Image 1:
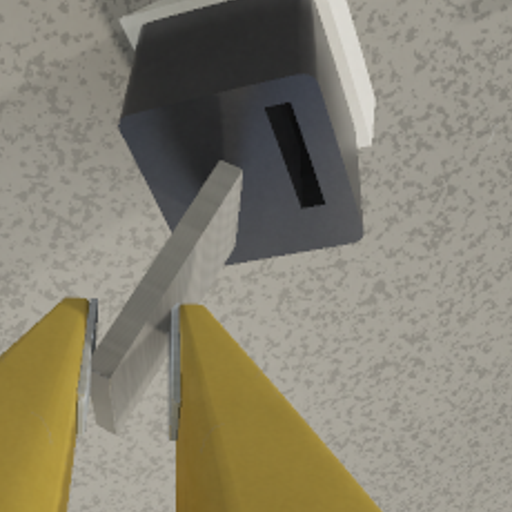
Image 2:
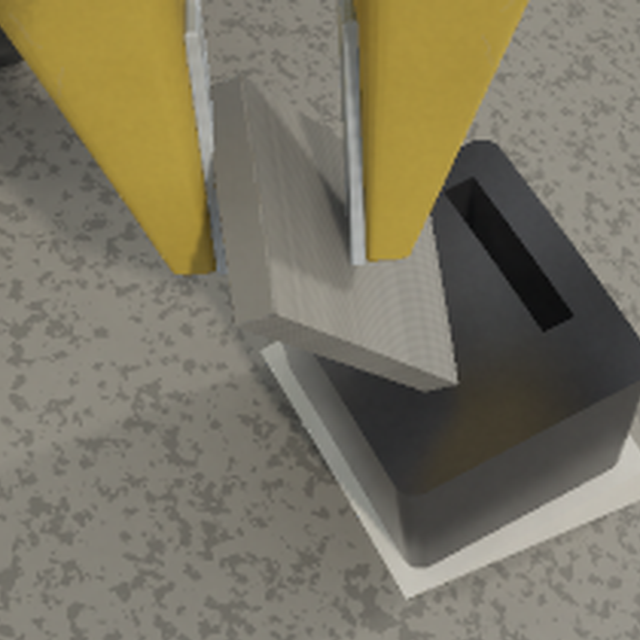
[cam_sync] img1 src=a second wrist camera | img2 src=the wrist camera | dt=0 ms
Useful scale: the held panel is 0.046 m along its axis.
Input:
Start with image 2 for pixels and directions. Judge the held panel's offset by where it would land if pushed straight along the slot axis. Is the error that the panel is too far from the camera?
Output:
No
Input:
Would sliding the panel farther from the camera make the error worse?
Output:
No
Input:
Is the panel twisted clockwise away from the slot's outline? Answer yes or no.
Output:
Yes
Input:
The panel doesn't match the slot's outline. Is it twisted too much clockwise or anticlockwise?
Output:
clockwise
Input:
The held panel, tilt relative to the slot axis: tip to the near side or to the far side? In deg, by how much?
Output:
Far side, 16°
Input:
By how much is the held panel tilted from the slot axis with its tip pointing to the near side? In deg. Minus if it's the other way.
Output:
-16
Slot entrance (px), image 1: (296, 157)
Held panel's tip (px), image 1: (228, 204)
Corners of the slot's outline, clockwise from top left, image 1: (264, 107), (290, 101), (325, 204), (301, 208)
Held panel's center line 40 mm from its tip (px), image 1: (121, 373)
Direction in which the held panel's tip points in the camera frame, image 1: [0.53, -0.78, 0.33]
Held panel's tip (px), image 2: (426, 293)
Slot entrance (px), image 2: (507, 251)
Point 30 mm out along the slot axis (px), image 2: (515, 120)
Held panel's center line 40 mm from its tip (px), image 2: (271, 212)
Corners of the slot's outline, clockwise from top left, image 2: (442, 191), (473, 176), (575, 316), (543, 332)
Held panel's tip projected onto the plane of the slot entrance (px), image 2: (428, 314)
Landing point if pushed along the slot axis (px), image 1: (230, 184)
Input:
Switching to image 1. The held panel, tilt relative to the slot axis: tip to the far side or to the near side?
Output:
Near side
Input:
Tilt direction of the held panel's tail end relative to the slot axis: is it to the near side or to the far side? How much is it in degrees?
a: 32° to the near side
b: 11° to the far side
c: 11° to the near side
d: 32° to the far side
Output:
b
